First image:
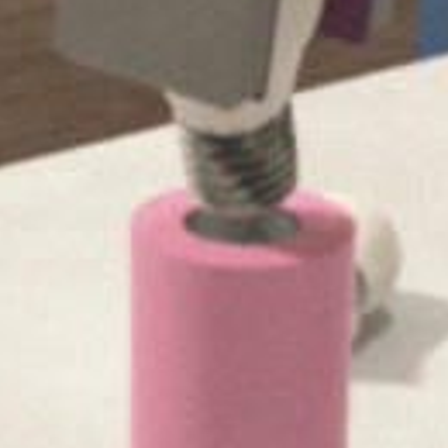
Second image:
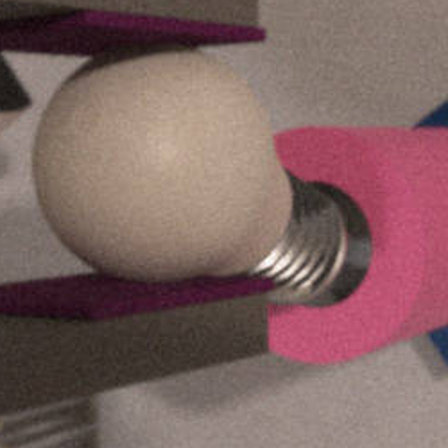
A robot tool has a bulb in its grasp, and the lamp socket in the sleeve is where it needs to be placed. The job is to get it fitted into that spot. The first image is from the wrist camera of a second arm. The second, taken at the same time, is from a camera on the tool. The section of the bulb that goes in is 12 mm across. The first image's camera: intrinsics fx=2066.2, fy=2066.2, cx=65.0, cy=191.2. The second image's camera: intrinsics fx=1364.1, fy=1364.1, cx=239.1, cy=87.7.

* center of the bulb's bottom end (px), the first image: x=243, y=183
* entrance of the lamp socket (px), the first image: x=242, y=222
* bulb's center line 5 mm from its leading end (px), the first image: x=238, y=146
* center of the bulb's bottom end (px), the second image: x=295, y=248
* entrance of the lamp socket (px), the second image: x=313, y=244
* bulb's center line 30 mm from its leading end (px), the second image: x=119, y=140
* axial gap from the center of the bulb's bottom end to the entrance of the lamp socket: 4 mm
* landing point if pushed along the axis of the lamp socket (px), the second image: x=313, y=245
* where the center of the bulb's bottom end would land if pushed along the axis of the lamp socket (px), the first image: x=242, y=221

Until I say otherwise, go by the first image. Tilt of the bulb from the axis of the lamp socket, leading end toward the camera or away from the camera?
away

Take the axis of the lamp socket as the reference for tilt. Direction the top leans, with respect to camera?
Toward the camera.

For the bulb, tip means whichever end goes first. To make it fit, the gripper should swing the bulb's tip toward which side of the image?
Left

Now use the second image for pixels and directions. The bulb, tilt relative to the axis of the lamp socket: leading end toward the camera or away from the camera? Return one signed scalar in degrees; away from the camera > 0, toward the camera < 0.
0
